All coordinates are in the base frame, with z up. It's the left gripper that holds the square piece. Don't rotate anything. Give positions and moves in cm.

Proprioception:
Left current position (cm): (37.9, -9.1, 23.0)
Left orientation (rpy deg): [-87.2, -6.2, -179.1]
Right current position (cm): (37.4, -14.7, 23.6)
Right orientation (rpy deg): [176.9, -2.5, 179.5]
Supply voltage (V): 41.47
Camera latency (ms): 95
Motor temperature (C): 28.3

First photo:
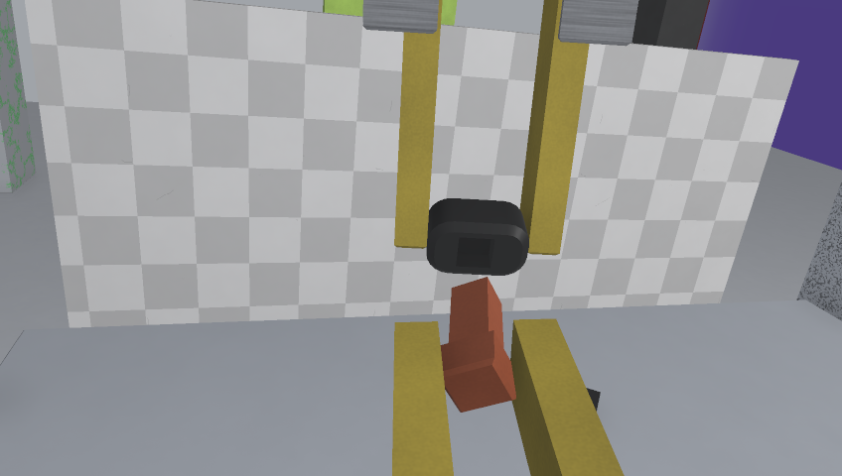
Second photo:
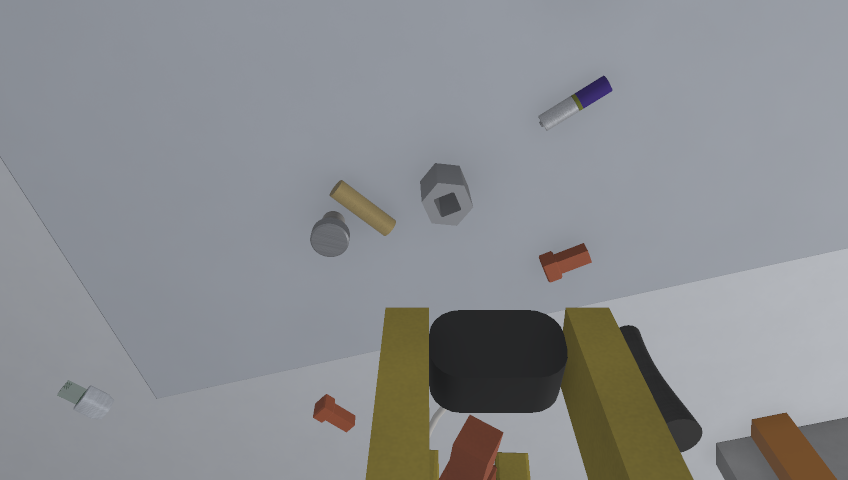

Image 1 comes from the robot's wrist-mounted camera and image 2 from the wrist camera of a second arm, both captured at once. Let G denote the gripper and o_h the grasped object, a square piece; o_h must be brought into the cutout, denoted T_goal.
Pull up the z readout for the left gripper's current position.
23.0 cm
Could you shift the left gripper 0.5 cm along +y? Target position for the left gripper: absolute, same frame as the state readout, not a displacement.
(37.9, -8.6, 23.0)
